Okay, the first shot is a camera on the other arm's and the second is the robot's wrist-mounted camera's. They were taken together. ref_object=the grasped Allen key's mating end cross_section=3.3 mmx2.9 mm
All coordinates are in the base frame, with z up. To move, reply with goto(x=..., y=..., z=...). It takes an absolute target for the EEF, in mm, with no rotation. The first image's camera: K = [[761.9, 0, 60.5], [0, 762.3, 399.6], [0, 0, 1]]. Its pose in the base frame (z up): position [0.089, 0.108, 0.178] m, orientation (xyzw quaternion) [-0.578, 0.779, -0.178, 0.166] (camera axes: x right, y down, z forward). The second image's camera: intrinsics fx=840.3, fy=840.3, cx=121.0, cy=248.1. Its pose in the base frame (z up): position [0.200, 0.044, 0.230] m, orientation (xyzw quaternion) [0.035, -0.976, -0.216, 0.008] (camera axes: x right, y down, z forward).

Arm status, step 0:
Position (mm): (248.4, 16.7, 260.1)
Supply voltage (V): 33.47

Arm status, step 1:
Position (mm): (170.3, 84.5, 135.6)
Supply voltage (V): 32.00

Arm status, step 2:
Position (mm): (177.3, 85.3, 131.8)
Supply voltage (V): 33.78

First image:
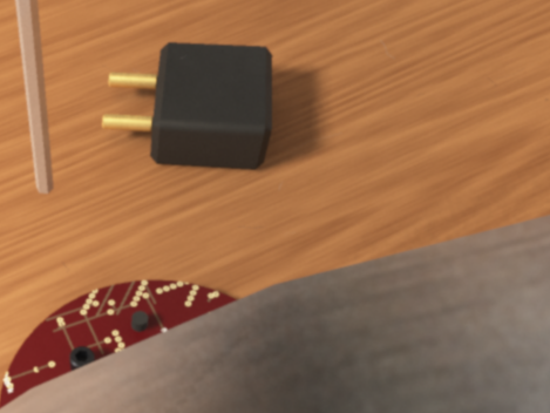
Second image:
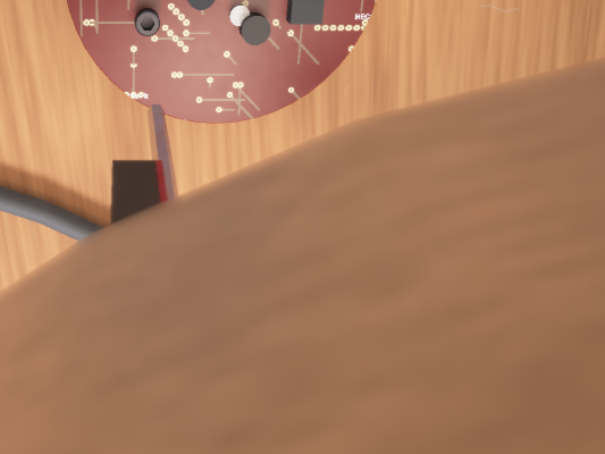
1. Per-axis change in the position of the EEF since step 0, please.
(-71.1, 68.6, -128.3)
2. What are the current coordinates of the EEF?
(177.3, 85.3, 131.8)
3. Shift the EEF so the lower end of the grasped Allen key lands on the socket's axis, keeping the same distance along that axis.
goto(x=177.6, y=79.8, z=131.8)
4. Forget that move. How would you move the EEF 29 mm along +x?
goto(x=206.3, y=85.3, z=131.8)
